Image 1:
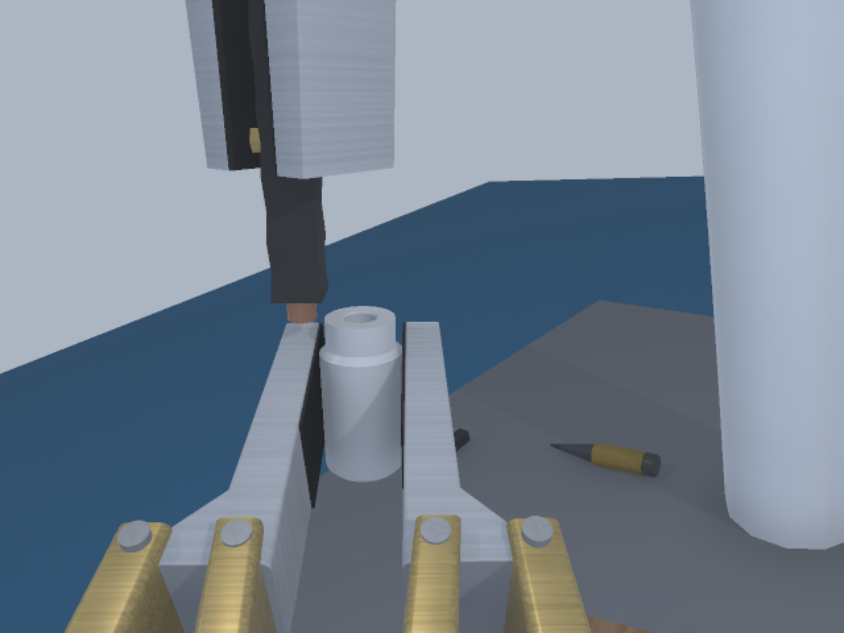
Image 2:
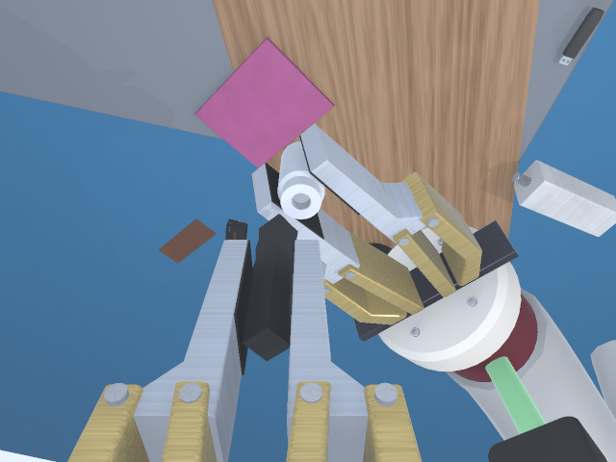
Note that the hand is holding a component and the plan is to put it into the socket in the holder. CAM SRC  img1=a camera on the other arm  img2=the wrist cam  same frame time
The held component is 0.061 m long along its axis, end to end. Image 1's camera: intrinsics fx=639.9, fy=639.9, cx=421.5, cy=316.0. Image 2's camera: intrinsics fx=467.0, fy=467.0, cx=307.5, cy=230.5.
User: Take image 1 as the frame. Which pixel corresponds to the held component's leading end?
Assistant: (302, 319)

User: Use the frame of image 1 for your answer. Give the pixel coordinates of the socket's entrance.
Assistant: (360, 317)

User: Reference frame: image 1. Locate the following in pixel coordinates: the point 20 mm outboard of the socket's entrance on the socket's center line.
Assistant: (356, 224)

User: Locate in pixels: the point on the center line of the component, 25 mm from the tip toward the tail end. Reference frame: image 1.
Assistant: (294, 200)

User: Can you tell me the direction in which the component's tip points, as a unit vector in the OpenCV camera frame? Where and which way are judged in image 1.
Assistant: [0.00, 0.95, 0.32]

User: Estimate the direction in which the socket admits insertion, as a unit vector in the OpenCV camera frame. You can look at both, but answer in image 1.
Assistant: [0.01, 0.94, 0.33]

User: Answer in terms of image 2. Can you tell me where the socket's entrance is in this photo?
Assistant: (300, 202)

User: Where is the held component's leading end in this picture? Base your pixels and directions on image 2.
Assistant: (279, 222)

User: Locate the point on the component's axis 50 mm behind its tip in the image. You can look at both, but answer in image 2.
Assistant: (269, 316)

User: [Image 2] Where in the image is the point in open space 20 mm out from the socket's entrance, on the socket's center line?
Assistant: (300, 233)

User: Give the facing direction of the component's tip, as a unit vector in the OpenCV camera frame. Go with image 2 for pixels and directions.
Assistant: [0.00, -0.56, 0.83]

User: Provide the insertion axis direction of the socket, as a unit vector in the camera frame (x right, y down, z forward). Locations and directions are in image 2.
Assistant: [0.00, -0.57, 0.82]

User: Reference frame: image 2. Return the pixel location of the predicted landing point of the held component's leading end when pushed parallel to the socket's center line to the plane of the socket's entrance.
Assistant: (279, 222)

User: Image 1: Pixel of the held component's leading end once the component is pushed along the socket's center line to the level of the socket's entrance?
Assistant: (302, 319)

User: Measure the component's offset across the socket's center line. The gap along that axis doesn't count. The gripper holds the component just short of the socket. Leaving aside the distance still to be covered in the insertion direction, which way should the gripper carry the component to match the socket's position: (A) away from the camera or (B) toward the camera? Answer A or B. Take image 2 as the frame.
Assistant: B

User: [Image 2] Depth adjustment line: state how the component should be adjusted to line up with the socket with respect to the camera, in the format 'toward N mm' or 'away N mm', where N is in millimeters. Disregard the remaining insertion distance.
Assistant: toward 9.4 mm
